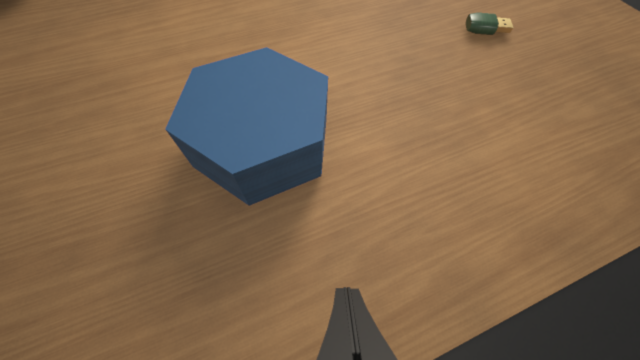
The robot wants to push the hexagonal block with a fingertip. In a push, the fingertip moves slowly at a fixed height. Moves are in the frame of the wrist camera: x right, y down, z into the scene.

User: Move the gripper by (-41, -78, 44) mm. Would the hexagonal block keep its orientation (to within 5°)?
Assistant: Yes.

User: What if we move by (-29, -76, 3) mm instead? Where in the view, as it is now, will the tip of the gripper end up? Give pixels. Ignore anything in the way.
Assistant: (266, 91)

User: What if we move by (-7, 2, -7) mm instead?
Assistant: (325, 319)

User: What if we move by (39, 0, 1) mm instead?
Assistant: (454, 303)

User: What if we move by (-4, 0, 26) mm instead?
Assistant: (332, 278)
